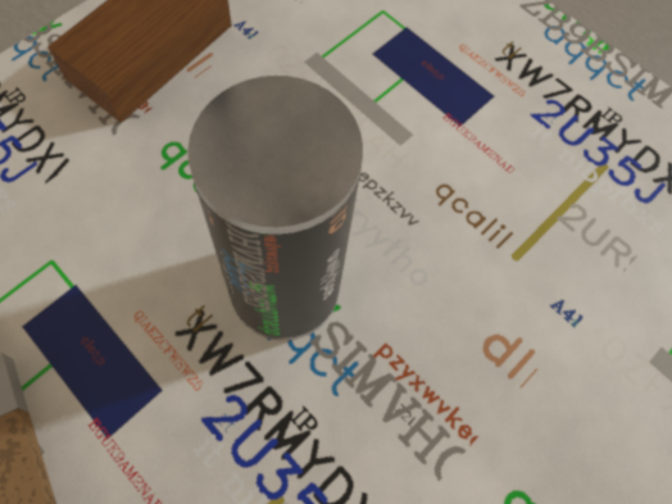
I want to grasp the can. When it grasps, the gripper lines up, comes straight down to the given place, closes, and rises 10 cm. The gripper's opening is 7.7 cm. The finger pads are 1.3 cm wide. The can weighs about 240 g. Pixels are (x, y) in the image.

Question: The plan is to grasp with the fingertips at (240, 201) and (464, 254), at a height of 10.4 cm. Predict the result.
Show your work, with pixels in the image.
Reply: Way in: a finger hits the can at (219, 133).
Answer: A finger hits the can on the way in.
